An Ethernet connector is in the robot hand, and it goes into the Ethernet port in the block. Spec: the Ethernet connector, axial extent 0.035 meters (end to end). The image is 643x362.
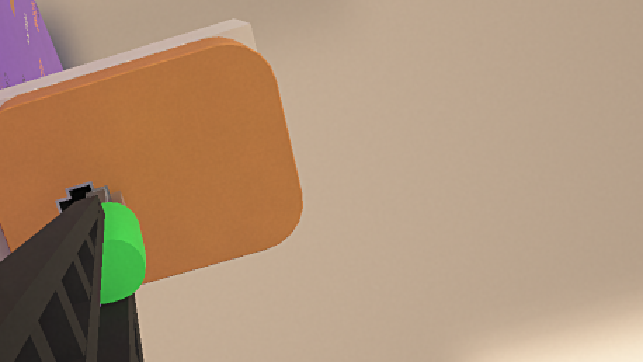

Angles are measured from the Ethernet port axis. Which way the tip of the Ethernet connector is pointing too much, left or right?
It points too much to the left.

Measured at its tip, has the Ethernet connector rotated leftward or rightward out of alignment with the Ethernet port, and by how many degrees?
Leftward, 2°

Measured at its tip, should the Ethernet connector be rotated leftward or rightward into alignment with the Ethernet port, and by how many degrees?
Rightward, 2°

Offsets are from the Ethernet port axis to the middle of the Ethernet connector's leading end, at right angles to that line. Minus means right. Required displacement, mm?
4.1 mm
